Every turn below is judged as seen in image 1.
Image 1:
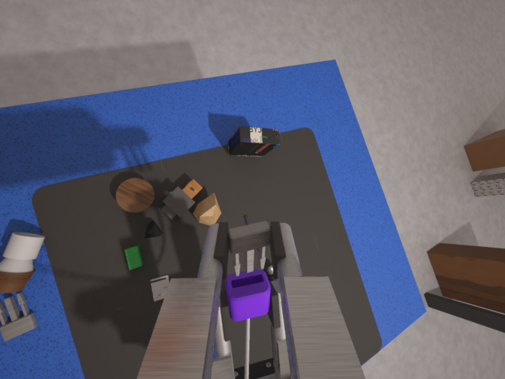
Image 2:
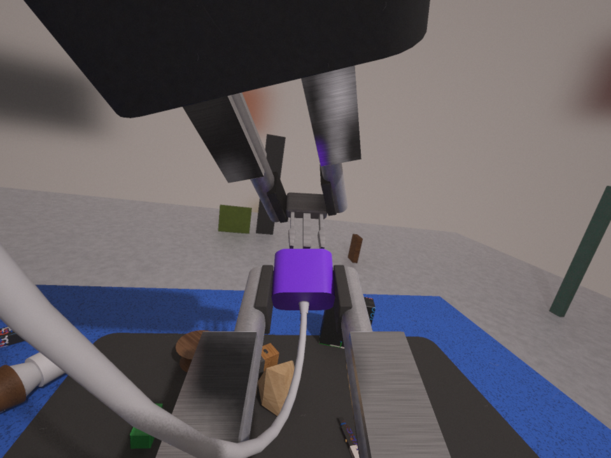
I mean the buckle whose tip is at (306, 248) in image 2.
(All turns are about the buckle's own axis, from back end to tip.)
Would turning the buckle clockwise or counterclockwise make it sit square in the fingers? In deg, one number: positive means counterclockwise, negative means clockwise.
-18
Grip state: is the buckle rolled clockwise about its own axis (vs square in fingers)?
no
